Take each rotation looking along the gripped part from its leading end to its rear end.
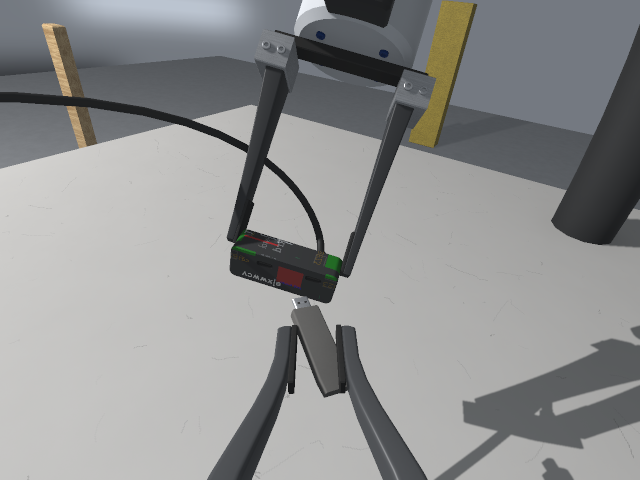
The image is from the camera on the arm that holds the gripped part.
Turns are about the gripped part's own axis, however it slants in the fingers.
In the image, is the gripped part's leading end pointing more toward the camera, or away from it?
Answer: Away

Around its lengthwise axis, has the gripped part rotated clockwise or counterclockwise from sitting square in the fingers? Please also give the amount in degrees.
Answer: Counterclockwise, 14.5°

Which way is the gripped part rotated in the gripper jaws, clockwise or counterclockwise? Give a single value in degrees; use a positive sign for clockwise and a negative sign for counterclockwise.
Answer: -14.5
